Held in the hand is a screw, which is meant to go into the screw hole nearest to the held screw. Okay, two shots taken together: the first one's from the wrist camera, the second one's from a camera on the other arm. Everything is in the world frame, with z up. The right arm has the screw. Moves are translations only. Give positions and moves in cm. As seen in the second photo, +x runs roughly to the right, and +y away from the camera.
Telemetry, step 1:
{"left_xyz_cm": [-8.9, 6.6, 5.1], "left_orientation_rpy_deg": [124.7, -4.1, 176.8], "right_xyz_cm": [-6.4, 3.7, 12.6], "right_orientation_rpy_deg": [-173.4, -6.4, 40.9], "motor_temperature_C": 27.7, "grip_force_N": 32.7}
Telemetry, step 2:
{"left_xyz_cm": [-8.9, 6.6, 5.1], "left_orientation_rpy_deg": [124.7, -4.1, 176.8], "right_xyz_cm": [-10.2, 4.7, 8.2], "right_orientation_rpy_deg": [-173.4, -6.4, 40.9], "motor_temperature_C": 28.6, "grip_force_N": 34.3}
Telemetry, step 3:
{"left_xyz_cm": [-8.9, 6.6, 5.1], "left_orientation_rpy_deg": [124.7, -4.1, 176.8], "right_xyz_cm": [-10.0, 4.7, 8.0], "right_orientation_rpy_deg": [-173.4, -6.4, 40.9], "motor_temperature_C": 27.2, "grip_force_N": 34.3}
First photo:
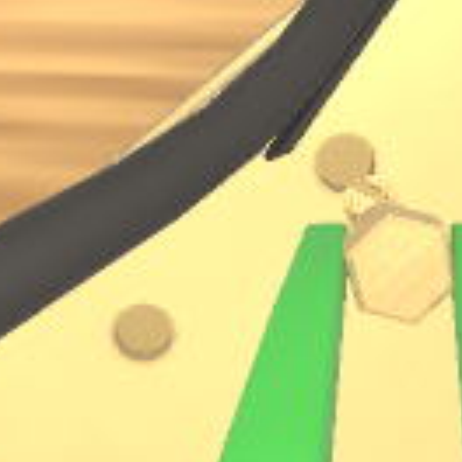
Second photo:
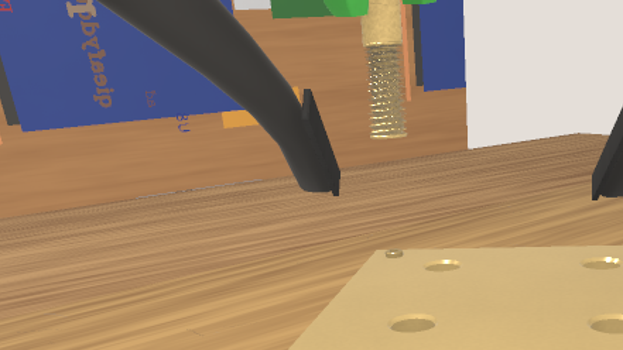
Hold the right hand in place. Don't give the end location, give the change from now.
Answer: [0.0, 0.0, 0.0]

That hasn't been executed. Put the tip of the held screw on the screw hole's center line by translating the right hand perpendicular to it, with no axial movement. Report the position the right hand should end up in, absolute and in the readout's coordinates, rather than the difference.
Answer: [-9.8, 4.5, 8.0]

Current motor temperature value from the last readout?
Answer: 27.2 C
